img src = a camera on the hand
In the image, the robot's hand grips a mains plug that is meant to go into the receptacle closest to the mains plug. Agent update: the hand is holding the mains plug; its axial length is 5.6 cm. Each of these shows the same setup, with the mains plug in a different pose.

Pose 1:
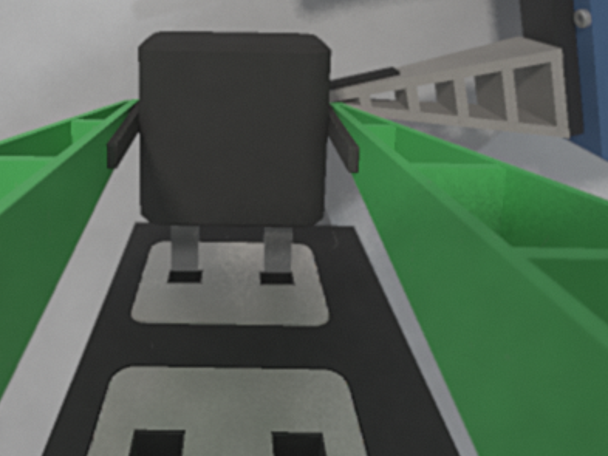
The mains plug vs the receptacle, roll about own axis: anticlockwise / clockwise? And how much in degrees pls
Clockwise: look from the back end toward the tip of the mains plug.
0°
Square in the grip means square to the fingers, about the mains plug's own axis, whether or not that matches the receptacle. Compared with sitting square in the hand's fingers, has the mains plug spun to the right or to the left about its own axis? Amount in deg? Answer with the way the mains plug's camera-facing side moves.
0°

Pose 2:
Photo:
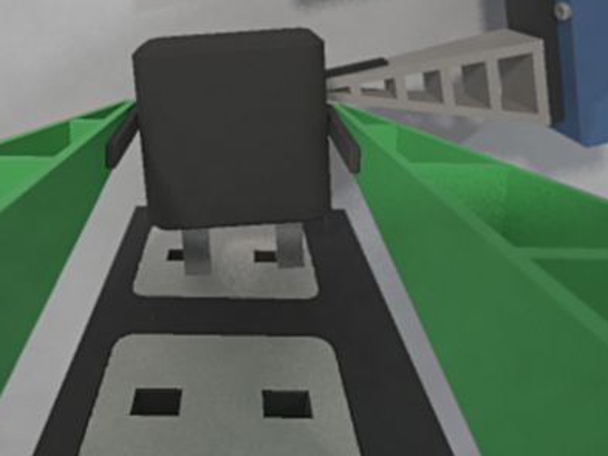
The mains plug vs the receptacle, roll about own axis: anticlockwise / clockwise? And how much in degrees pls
0°
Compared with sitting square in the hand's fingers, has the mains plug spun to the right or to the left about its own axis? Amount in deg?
0°

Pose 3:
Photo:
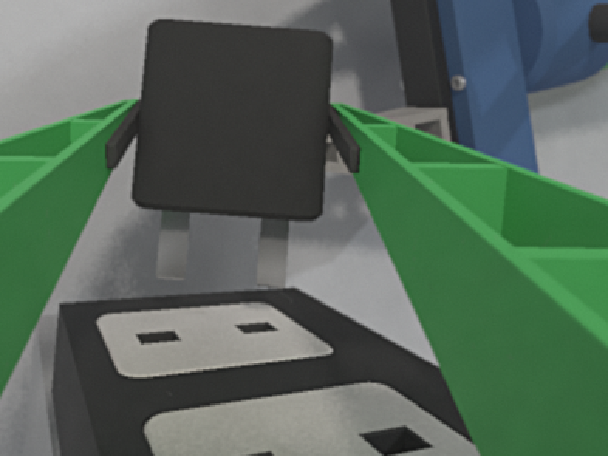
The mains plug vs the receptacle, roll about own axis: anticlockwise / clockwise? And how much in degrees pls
Clockwise, 22°
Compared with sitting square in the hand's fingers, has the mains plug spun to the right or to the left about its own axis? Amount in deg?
0°

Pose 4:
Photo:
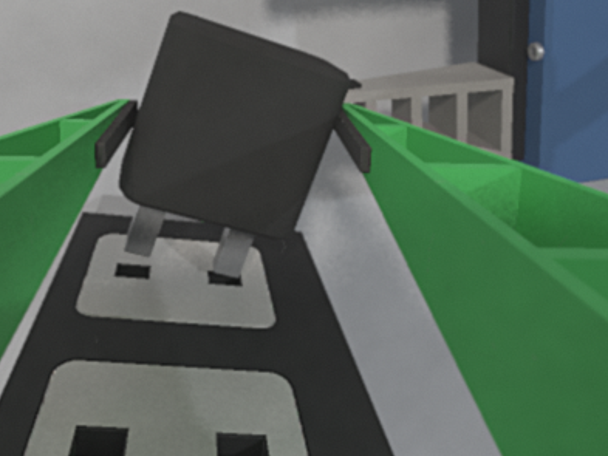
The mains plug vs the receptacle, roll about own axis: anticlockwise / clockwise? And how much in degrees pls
Anticlockwise, 4°
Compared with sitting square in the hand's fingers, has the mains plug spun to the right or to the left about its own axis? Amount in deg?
Right, 9°

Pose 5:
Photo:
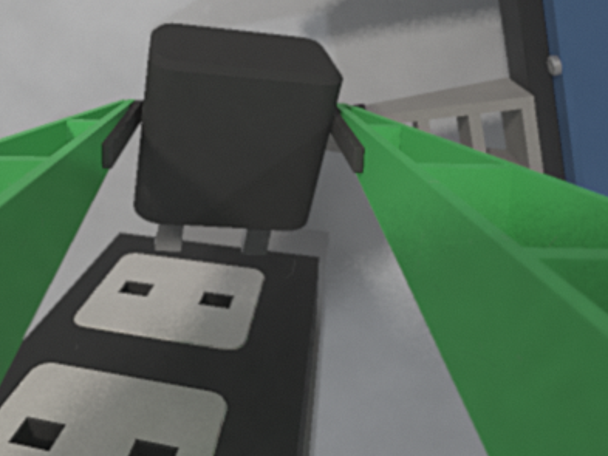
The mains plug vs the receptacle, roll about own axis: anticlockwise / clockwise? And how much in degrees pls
Anticlockwise, 19°
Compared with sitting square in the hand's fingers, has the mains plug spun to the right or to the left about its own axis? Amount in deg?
Right, 6°

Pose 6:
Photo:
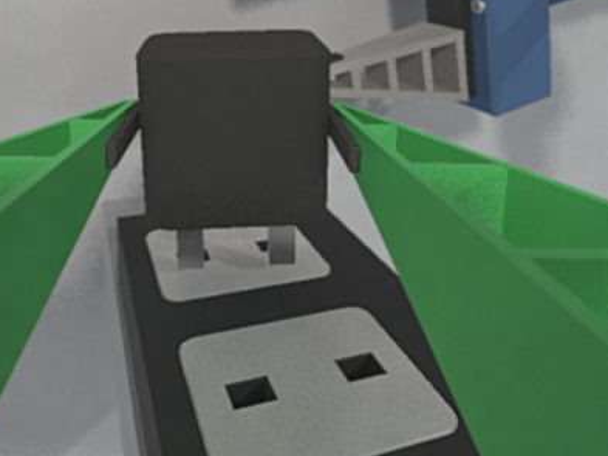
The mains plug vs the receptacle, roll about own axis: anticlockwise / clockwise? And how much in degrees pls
Clockwise, 14°
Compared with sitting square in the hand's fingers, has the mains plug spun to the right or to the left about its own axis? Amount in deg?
Right, 3°
